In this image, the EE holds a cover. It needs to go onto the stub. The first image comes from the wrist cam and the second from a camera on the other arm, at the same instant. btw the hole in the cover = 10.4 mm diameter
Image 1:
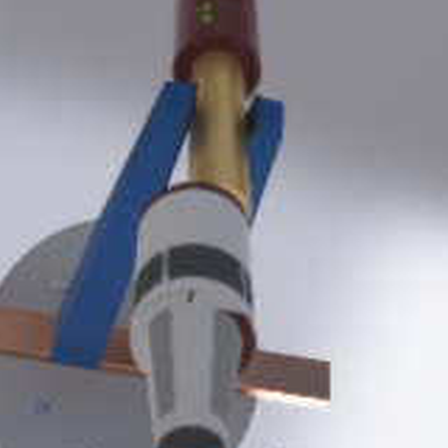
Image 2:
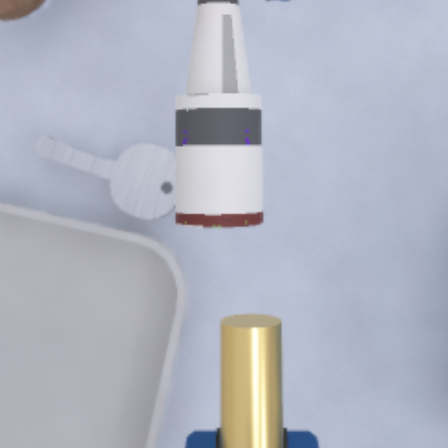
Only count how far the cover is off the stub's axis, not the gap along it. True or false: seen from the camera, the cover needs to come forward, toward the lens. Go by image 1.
False

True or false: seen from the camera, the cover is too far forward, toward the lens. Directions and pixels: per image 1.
True

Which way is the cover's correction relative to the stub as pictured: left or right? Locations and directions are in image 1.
Right

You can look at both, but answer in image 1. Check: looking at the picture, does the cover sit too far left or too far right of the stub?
Too far left

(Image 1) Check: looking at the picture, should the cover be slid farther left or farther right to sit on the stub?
Farther right
